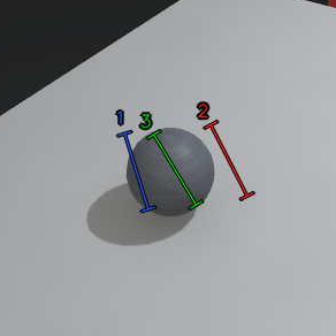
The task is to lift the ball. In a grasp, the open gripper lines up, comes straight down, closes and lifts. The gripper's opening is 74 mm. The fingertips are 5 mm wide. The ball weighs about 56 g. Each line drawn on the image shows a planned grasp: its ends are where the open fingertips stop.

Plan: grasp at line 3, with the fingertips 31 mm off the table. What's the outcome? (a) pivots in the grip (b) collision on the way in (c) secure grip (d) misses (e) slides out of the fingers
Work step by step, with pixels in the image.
Open fingertips: (153, 134) and (196, 204)
Way in: clear.
The fingers overlap it by 25 mm from their tips.
Width at the pads: 55 mm
Once gripped, the pads press on it about 10° from head-on.
Weight: about 56 g
Center of mass: (170, 171), 2 mm horizontally from the middle of where it's gripped
The pads can hold that.
Answer: c
